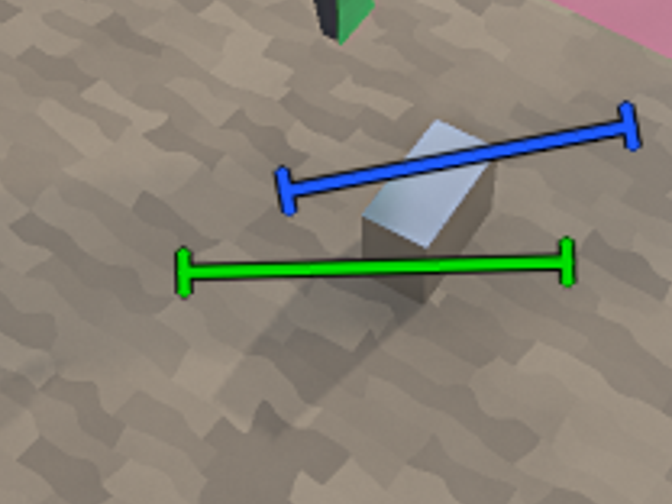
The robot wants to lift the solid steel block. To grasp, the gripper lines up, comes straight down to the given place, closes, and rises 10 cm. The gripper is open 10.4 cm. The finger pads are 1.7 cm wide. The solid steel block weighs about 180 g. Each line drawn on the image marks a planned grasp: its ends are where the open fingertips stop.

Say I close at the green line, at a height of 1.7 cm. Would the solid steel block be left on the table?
Yes
